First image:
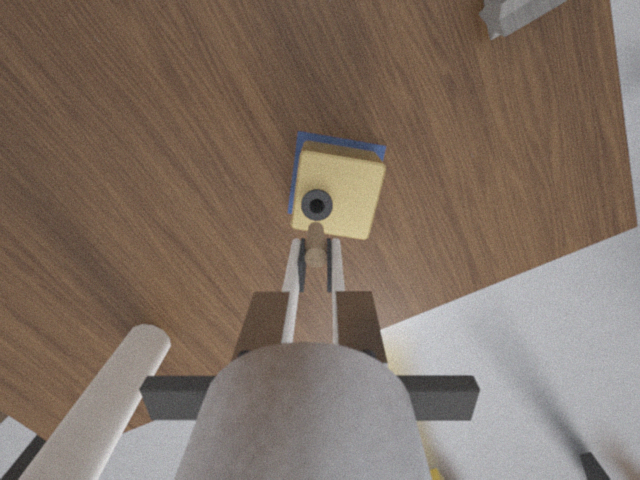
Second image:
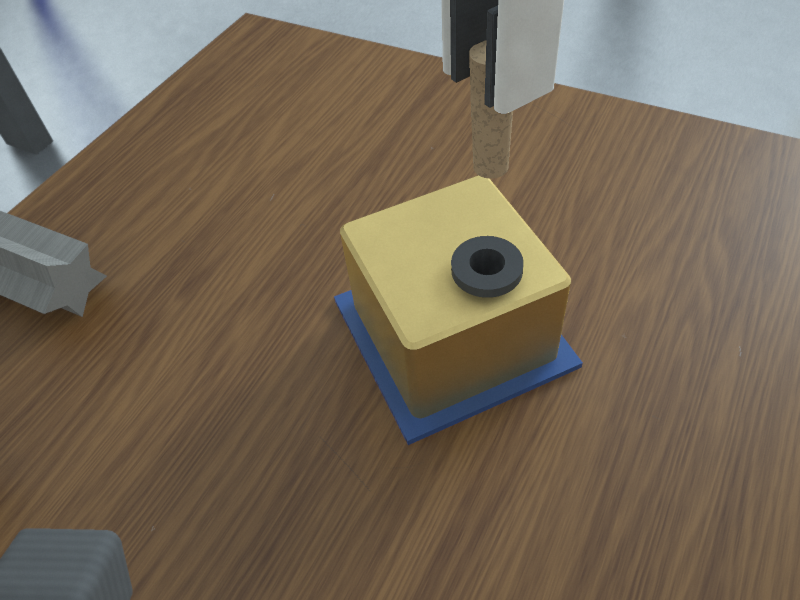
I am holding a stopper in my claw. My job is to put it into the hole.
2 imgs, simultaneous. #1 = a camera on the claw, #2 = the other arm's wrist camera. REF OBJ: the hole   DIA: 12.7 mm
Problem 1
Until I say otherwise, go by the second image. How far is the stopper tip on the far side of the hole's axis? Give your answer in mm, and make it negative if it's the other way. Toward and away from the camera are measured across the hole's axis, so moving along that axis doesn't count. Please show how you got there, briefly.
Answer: The second image: leading end at (490, 167), hole at (487, 261)
The first image: leading end at (315, 229), hole at (316, 206)
Let g be the gap along the axis, d the offset away from the second image's camera, and s the offset to the right in the second image
s ≈ 0.0 mm
In the second image it looks 29.0 mm out along the axis: 0.67 g + 0.74 d = 29.0
In the first image it looks 0.0 mm across the axis (right is positive): 0.8 d - 0.6 s = 0.0
Solving: g = 43.3 mm, d = 0.0 mm
Final answer: 0.0
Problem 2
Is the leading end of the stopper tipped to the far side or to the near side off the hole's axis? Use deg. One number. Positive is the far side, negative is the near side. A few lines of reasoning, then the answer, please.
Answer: Leading end at (490, 167)
20 mm back along its center line: (491, 112)
If it were straight, that would be at (492, 112)
The difference has a component of 0.9 px to the far side
At about 2.15 px/mm, that's 0.9 / 2.15 = 0.4 mm
Its back end leans asin(0.4 / 20) = 1° that way, so its leading end points to the near side
Final answer: -1
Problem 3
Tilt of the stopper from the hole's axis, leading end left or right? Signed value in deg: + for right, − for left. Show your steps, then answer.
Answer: Leading end at (490, 167)
20 mm back along its center line: (491, 112)
If it were straight, that would be at (492, 112)
The difference has a component of 1.1 px left
At about 3.53 px/mm, that's 1.1 / 3.53 = 0.3 mm
Its back end leans asin(0.3 / 20) = 1° that way, so its leading end points right
Final answer: 1
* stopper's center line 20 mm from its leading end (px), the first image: (315, 242)
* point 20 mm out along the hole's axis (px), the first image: (316, 215)
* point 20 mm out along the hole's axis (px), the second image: (488, 221)
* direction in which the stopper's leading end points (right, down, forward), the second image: [0.07, 0.65, 0.76]
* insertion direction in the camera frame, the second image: [0.06, 0.63, 0.77]
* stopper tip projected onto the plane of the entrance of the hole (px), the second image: (487, 261)
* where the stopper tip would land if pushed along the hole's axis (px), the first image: (316, 206)
